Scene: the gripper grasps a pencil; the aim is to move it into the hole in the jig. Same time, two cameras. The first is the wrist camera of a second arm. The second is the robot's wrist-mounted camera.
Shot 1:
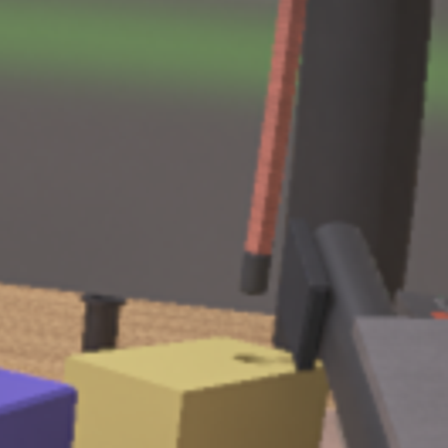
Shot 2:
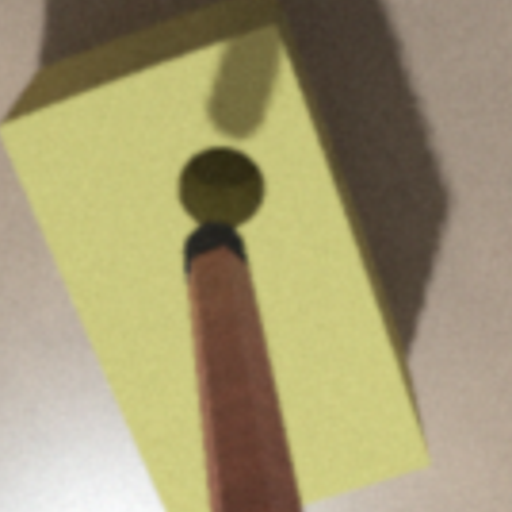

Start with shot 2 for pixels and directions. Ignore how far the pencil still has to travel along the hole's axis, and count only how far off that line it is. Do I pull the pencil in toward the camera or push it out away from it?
Pull it in toward the camera, 3 mm.
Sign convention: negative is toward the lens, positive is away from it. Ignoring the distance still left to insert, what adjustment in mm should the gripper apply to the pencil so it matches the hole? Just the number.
-3
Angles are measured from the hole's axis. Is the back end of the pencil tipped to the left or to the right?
right
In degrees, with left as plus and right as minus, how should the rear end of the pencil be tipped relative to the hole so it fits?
+4°
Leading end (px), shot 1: (252, 293)
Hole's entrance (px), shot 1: (254, 359)
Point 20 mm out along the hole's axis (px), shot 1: (262, 292)
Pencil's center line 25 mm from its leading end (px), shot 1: (265, 208)
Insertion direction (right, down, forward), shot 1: [-0.09, 0.98, 0.16]
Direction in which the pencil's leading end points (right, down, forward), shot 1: [-0.12, 0.97, 0.22]
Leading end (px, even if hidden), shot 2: (213, 249)
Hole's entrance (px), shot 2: (221, 188)
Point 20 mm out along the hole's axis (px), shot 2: (217, 227)
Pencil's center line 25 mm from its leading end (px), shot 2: (223, 310)
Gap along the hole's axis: 2.0 cm
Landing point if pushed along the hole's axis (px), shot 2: (217, 209)
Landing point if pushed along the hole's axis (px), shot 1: (244, 359)
